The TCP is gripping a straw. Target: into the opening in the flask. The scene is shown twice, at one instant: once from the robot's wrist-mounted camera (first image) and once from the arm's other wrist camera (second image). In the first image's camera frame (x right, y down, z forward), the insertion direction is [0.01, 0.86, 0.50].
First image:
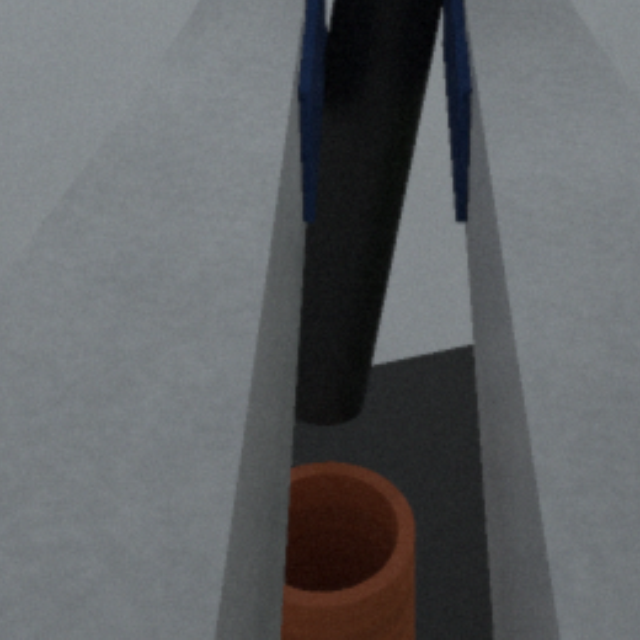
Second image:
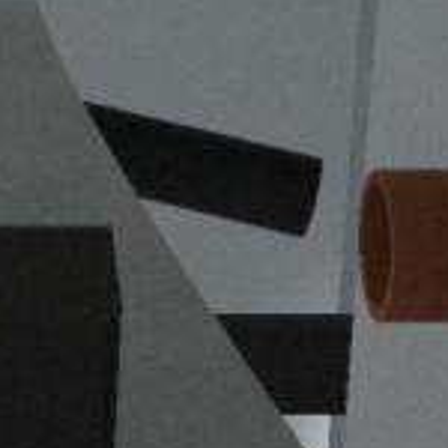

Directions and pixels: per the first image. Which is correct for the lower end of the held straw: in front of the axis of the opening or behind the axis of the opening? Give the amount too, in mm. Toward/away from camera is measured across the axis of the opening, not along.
behind, 12.0 mm
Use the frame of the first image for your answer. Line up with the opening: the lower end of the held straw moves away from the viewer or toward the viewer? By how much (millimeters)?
toward, 12.0 mm
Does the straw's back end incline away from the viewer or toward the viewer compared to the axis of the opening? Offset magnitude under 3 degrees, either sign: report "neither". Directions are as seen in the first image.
away
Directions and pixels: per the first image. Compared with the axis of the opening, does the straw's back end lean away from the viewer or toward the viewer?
away
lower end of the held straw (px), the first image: [316, 395]
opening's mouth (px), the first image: [324, 530]
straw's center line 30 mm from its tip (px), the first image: [369, 105]
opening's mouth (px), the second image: [375, 245]
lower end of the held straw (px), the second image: [311, 197]
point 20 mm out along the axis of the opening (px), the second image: [184, 245]
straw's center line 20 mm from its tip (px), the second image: [135, 155]
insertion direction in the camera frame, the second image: [1.00, 0.00, 0.00]
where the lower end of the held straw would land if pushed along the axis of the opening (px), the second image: [352, 197]
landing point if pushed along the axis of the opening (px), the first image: [317, 430]
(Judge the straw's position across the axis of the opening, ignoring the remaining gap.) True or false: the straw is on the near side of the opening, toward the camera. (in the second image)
False
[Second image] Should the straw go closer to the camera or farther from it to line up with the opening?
Closer
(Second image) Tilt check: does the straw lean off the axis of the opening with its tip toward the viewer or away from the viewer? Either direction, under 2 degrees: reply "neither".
toward
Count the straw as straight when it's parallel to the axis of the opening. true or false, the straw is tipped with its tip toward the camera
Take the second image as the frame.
true
